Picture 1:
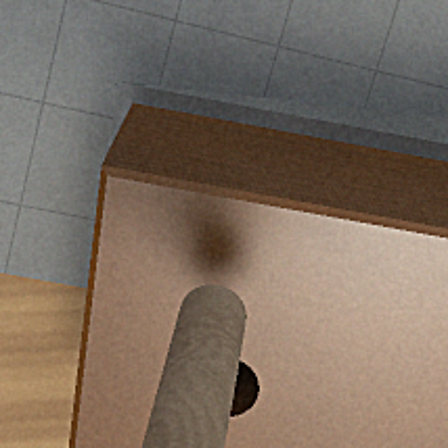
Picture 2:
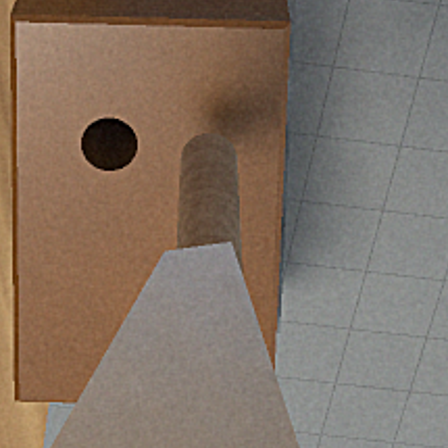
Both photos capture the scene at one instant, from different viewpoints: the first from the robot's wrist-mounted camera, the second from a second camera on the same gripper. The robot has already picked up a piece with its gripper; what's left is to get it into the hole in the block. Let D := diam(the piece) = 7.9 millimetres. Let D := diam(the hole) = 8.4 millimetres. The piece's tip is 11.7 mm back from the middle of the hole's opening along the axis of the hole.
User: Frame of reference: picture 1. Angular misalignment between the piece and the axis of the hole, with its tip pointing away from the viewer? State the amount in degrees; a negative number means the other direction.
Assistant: 0
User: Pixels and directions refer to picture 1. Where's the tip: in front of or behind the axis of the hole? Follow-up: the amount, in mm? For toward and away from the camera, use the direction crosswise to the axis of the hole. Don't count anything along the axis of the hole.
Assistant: 14.5 mm in front
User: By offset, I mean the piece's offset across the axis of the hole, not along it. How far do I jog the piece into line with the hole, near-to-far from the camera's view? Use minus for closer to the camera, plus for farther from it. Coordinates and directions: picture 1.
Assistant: +14.5 mm
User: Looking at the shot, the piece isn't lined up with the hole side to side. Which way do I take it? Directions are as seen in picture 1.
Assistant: Right
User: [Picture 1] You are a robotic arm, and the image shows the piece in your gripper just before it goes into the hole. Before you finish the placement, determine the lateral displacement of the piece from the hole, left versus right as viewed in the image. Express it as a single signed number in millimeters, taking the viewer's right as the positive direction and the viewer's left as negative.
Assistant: -3.4 mm
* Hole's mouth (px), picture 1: [226, 387]
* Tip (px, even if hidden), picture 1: [213, 313]
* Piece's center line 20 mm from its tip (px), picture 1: [197, 383]
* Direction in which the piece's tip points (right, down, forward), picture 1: [0.02, -0.49, 0.87]
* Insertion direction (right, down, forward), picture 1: [0.02, -0.49, 0.87]
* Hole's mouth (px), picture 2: [109, 144]
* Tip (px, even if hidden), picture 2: [208, 157]
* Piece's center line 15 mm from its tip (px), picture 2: [209, 199]
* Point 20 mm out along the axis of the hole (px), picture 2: [100, 197]
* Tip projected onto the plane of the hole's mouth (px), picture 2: [208, 128]
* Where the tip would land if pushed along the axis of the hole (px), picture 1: [221, 278]
